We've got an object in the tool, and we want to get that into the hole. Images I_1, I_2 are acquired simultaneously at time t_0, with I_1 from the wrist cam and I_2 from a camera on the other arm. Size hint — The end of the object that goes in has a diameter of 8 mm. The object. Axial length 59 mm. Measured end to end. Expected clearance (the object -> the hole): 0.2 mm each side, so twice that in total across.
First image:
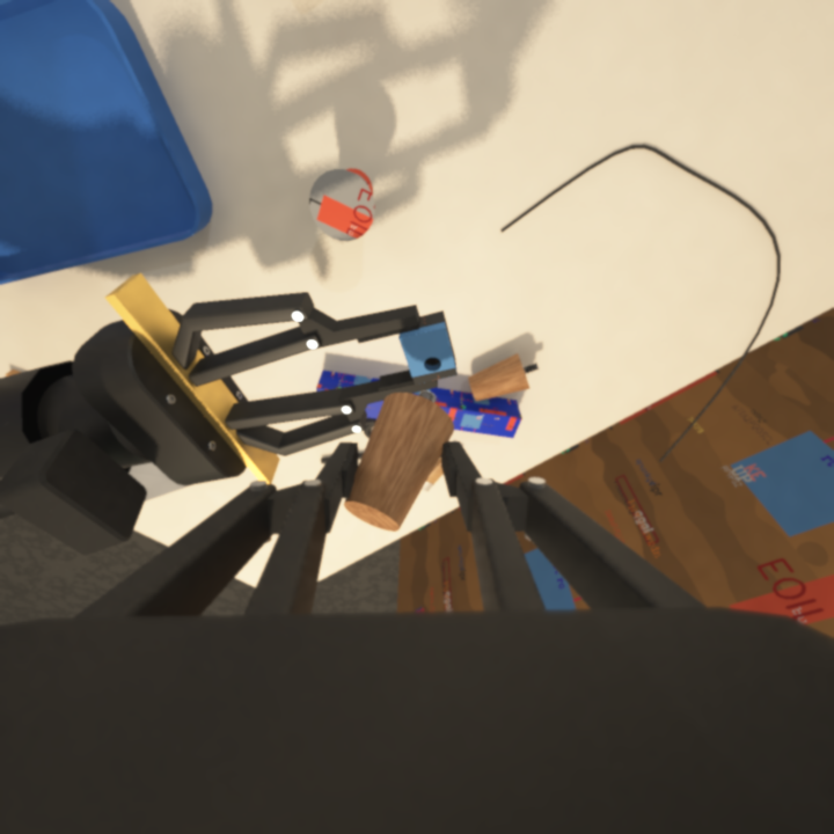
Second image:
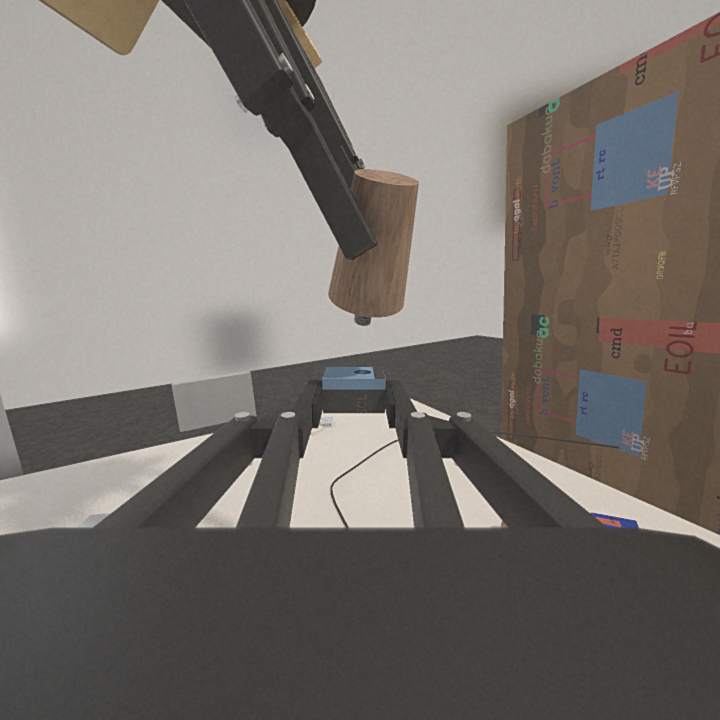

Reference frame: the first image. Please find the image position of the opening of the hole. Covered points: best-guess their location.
(432, 364)

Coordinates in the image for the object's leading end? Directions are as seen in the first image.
(428, 395)

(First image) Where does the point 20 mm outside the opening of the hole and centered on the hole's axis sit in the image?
(433, 390)

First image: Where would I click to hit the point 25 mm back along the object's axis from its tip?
(406, 442)

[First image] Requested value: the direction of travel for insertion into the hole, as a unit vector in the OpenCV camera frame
[0.01, -0.67, 0.74]

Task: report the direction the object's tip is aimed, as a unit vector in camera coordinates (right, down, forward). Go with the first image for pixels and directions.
[0.38, -0.78, 0.49]

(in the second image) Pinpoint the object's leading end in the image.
(362, 321)

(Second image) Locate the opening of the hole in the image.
(363, 372)

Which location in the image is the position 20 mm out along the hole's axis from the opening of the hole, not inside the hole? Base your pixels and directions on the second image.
(363, 329)

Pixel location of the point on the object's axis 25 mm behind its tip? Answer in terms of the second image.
(371, 269)

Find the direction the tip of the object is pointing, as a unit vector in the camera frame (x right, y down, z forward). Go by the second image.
[-0.14, 0.78, 0.61]

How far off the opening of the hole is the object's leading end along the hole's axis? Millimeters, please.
23.8 mm

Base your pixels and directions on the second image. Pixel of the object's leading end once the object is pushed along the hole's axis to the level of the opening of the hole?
(361, 373)

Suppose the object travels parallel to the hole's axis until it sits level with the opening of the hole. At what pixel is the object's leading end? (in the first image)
(427, 364)

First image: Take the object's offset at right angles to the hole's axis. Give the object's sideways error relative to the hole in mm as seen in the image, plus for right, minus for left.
-2.6 mm

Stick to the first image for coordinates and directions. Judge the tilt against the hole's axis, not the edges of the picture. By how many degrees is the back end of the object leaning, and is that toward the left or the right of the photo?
22°, toward the left.

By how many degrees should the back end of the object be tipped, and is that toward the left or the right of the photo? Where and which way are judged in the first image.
22°, toward the right.

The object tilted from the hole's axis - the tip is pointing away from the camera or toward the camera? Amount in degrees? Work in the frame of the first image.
14° toward

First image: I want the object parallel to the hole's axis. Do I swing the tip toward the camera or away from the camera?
Away

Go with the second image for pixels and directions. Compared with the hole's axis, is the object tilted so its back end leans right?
Yes

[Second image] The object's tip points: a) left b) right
a

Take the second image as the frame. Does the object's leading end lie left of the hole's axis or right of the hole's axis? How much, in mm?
0.6 mm left
